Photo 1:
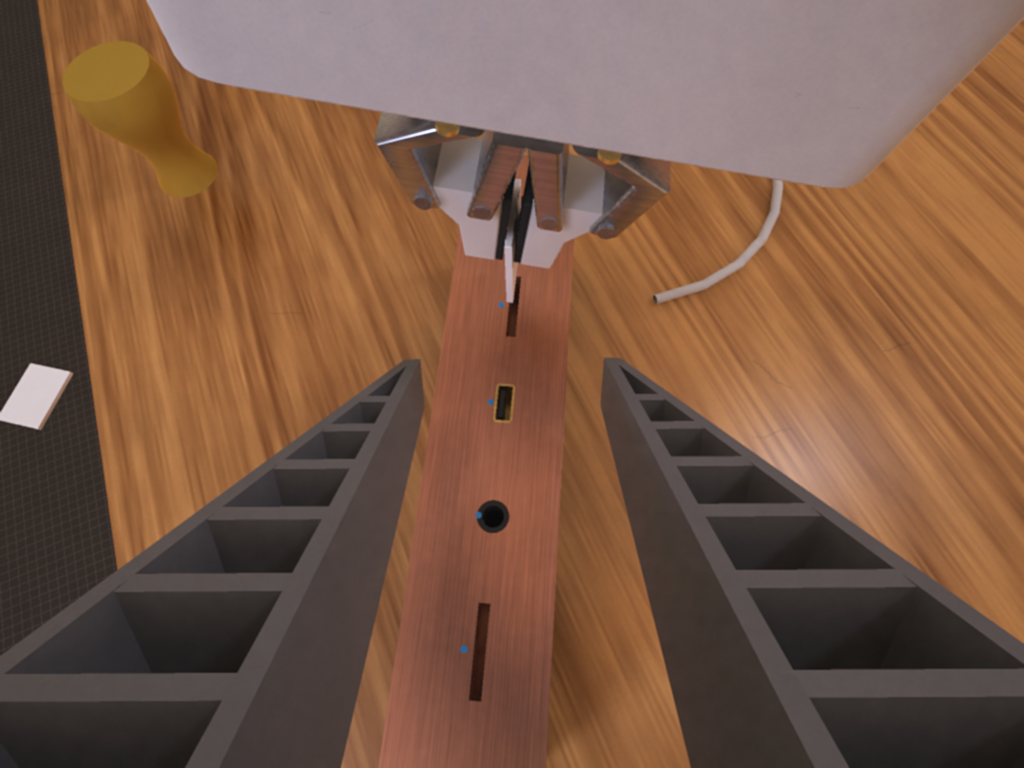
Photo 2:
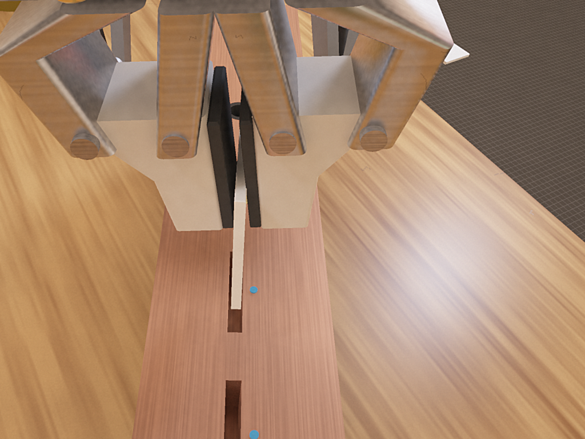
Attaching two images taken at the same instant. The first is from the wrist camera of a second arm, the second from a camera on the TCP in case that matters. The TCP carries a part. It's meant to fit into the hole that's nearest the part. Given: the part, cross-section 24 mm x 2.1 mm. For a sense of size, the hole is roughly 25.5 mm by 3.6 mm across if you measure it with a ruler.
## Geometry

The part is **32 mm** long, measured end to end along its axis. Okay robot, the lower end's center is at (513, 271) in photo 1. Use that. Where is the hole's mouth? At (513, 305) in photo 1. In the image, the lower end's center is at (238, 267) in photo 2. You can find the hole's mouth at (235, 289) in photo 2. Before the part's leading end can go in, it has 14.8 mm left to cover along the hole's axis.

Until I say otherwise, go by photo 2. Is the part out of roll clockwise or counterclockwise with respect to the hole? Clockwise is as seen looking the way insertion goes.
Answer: Clockwise
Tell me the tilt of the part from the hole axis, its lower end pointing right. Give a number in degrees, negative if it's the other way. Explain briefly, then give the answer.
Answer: Lower end at (238, 267)
30 mm back along its center line: (242, 167)
If it were straight, that would be at (246, 171)
The difference has a component of 4.8 px left
At about 5.11 px/mm, that's 4.8 / 5.11 = 0.9 mm
Its top leans asin(0.9 / 30) = 2° that way, so its lower end points right
So: +2
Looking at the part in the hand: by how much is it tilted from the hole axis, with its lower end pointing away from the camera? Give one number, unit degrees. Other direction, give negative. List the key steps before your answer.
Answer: Lower end at (238, 267)
30 mm back along its center line: (242, 167)
If it were straight, that would be at (246, 171)
The difference has a component of 3.8 px away from the camera
At about 3.4 px/mm, that's 3.8 / 3.4 = 1.1 mm
Its top leans asin(1.1 / 30) = 2° that way, so its lower end points towards the camera
So: -2
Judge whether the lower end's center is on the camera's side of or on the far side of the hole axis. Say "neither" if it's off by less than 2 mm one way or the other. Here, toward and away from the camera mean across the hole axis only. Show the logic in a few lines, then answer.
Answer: Photo 2: lower end at (238, 267), hole at (235, 289)
Photo 1: lower end at (513, 271), hole at (513, 305)
Let g be the gap along the axis, d the offset away from photo 2's camera, and s the offset to the right in photo 2
s ≈ 0.2 mm
In photo 2 it looks 5.1 mm out along the axis: 0.6 g + 0.8 d = 5.1
In photo 1 it looks 11.5 mm out along the axis: 0.51 g - 0.84 d + 0.16 s = 11.5
Solving: g = 14.8 mm, d = -4.7 mm
So: Camera's side
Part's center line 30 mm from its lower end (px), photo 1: (513, 216)
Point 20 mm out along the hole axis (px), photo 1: (511, 274)
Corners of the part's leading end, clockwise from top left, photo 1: (514, 242), (520, 242), (512, 302), (506, 302)
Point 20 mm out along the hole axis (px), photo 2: (240, 237)
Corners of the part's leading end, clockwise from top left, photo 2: (236, 230), (244, 231), (240, 309), (231, 309)
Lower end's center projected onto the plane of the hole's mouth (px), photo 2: (235, 304)
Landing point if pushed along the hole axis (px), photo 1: (515, 294)
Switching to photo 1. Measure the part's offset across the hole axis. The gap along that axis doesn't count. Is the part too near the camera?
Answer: No
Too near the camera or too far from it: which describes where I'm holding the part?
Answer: Too far from it.
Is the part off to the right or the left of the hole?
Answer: It's off to the right.
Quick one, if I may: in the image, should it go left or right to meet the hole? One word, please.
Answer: left
